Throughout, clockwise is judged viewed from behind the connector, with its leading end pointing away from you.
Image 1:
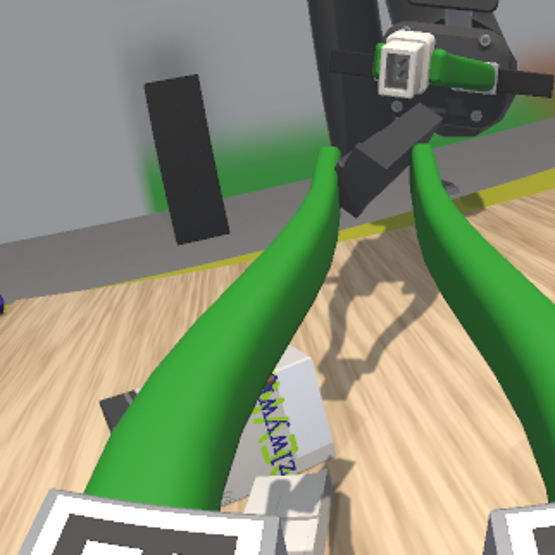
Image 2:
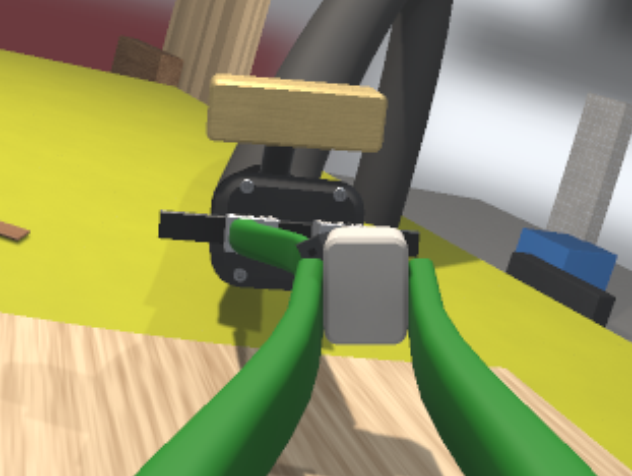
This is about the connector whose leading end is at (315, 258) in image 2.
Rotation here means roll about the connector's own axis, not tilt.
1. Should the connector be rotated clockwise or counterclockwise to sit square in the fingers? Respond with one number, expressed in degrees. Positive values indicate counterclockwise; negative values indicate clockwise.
30
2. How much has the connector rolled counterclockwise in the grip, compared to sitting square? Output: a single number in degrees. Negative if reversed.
-30
